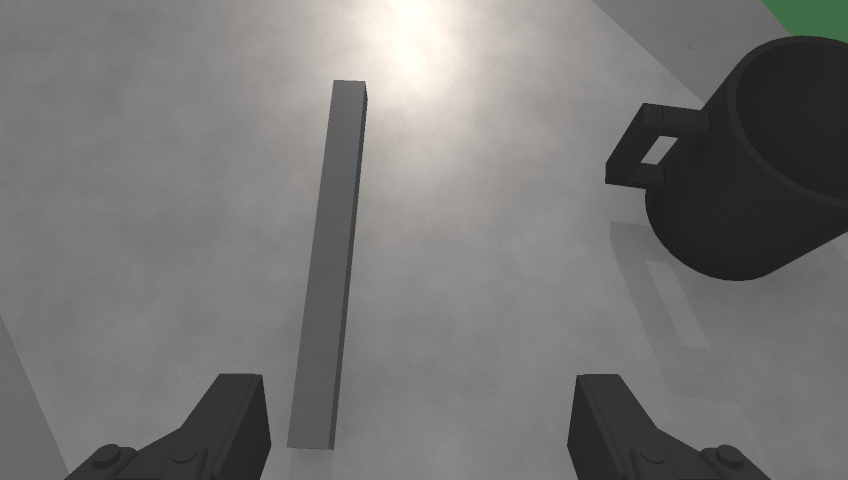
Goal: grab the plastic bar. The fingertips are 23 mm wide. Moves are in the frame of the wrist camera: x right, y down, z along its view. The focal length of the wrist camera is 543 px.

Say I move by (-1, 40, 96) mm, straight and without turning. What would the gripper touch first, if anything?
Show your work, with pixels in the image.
Path of the gripper's tip: (419, 410) to (419, 432)
Height above the table: 118 mm to 14 mm
After 95 mm, a finger hits the plastic bar at (327, 448).
Answer: The plastic bar

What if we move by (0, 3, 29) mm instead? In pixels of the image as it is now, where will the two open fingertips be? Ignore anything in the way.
(294, 390) and (545, 390)

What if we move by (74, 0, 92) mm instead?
(505, 341) and (687, 342)

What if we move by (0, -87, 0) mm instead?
(267, 67) and (571, 69)

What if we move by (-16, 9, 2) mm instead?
(209, 443) and (508, 444)

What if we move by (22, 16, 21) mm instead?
(362, 443) and (625, 444)

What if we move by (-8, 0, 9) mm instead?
(245, 400) and (531, 400)

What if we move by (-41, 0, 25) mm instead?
(153, 383) and (410, 384)
